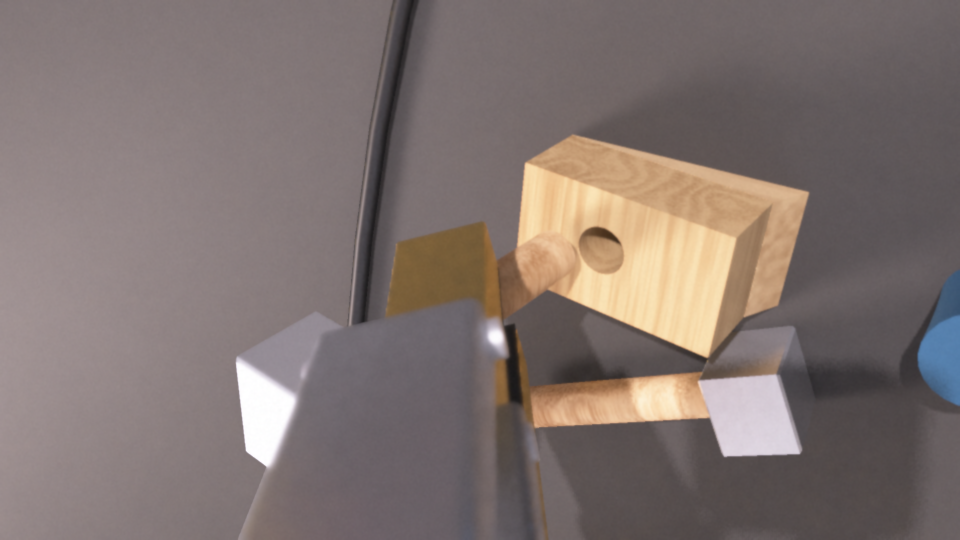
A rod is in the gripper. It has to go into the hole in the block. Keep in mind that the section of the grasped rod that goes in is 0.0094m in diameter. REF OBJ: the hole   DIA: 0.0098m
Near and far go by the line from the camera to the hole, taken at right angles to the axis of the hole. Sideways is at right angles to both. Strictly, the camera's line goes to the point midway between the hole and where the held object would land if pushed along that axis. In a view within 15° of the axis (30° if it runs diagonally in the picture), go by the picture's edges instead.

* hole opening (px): (601, 250)
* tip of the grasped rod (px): (554, 253)
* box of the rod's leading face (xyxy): [534, 230, 575, 276]
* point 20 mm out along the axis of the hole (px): (544, 295)
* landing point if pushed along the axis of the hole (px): (566, 244)

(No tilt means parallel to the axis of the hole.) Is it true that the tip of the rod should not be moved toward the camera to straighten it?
Yes

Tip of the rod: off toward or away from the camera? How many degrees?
Toward, 3°

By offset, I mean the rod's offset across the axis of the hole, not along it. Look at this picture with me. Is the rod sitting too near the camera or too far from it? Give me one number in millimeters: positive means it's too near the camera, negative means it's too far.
-6 mm

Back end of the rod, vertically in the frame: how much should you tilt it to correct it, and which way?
2°, down

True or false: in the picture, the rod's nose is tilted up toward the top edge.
False
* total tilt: 4°
